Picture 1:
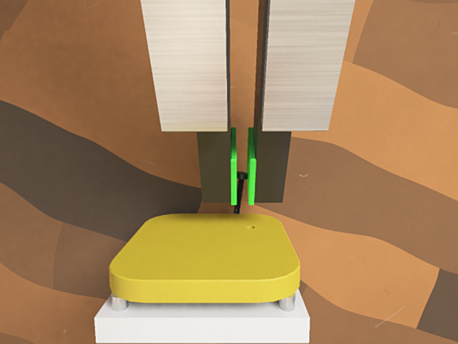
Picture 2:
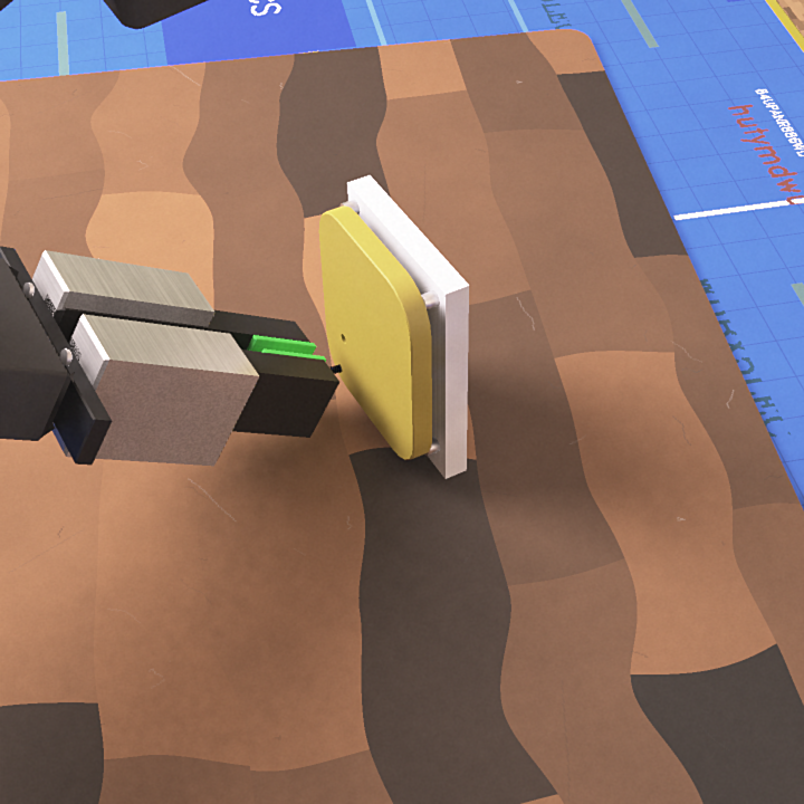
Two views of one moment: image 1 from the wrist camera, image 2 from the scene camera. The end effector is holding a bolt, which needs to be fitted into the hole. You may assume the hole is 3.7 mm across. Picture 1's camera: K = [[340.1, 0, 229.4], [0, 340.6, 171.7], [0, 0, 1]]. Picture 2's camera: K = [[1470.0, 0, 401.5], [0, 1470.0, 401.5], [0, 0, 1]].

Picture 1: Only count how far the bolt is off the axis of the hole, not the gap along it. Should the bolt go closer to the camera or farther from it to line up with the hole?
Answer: Closer
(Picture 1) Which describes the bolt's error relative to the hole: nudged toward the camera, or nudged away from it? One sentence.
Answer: It's nudged away from the camera.
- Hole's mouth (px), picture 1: [250, 227]
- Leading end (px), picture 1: [236, 213]
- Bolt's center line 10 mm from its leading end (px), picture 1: [239, 192]
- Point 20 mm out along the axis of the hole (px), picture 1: [250, 182]
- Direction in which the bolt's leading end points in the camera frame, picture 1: [-0.14, 0.98, 0.16]
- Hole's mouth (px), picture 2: [343, 339]
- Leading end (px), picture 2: [340, 368]
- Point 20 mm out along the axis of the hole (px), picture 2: [290, 358]
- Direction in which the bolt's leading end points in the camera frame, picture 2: [0.94, -0.25, 0.24]
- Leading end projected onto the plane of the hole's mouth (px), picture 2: [352, 363]
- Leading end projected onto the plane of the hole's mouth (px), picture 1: [236, 223]
